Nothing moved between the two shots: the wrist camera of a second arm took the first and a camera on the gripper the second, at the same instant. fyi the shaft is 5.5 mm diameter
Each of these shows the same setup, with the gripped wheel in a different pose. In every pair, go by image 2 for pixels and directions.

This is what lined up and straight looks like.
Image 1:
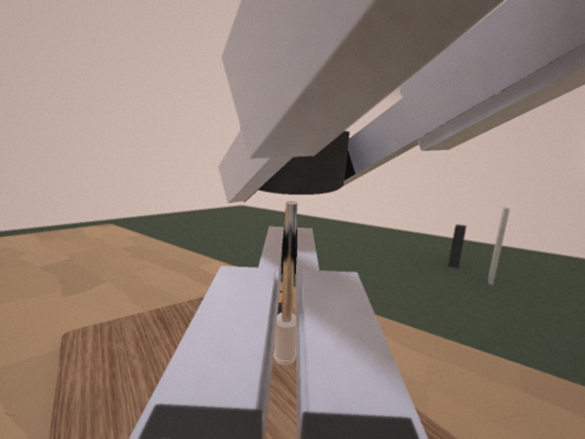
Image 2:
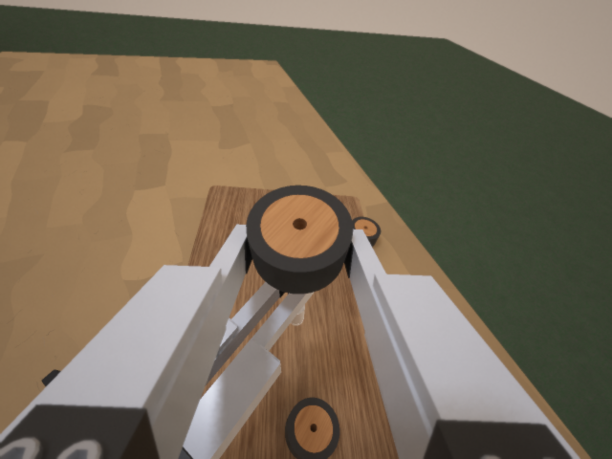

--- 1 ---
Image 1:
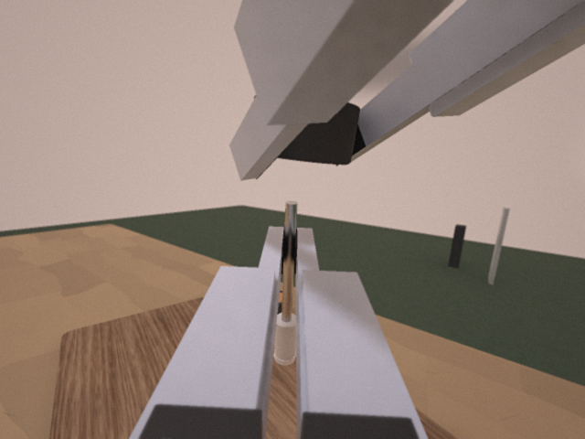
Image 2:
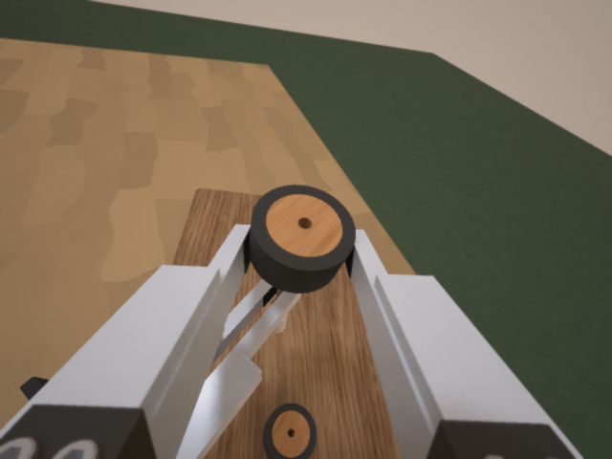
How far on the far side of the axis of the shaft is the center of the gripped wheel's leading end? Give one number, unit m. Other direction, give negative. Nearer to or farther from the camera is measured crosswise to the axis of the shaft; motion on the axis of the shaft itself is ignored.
0.0028
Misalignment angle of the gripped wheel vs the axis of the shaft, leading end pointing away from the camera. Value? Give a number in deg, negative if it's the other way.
-1
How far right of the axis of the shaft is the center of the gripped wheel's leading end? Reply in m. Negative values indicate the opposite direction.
0.0053
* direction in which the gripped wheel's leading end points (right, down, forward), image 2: [-0.19, 0.56, 0.80]
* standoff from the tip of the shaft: 0.0191 m

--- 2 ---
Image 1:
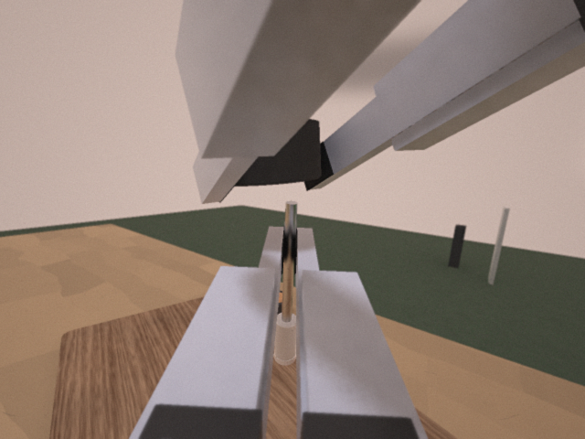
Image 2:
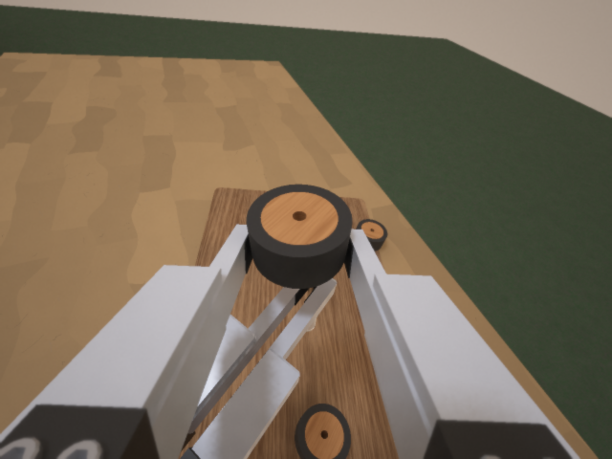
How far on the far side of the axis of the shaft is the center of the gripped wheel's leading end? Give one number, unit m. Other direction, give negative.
0.0037
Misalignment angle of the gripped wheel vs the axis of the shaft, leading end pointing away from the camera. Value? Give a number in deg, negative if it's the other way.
-9
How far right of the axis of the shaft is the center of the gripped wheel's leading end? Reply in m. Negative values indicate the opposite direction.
-0.0090
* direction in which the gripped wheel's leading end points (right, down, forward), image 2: [-0.01, 0.68, 0.73]
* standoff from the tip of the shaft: 0.0100 m
